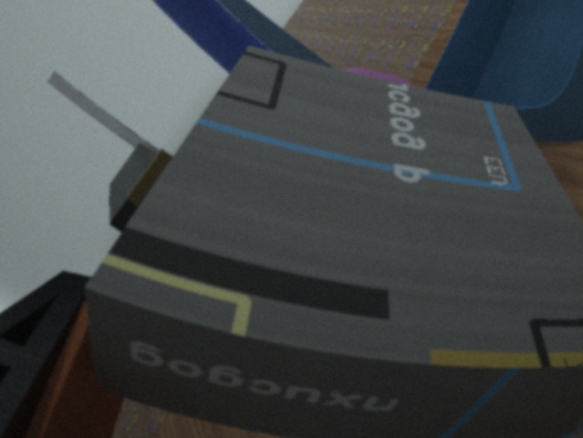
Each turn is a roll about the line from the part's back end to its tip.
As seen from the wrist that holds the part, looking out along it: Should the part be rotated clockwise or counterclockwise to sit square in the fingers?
counterclockwise
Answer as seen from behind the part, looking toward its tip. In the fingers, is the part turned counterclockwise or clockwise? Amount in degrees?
clockwise, 16°
